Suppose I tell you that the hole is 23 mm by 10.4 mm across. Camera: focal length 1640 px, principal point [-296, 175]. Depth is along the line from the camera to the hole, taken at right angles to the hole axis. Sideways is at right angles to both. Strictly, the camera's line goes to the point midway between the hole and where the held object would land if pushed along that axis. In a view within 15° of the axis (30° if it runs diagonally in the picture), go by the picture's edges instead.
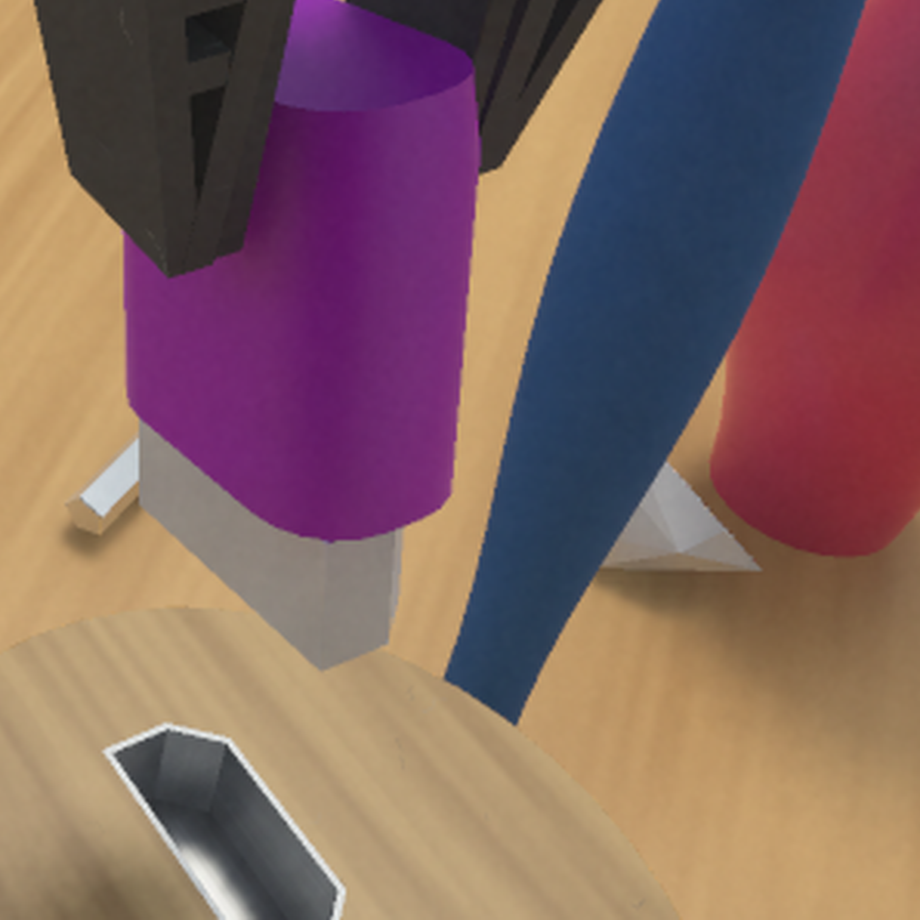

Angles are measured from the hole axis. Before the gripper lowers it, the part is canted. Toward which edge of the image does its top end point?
Left

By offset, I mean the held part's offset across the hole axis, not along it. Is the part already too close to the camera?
No

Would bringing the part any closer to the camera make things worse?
No

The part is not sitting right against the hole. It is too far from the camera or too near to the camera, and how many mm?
Too far from the camera, by 2.0 mm.

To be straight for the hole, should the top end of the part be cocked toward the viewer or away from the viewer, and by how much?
Toward the viewer, 9°

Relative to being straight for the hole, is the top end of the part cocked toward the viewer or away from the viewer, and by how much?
Away from the viewer, 9°

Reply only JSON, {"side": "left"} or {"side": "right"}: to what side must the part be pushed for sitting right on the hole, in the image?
{"side": "right"}

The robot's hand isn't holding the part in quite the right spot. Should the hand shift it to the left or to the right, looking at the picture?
It should shift it to the right.

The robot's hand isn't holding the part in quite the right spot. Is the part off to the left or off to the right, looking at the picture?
It's off to the left.
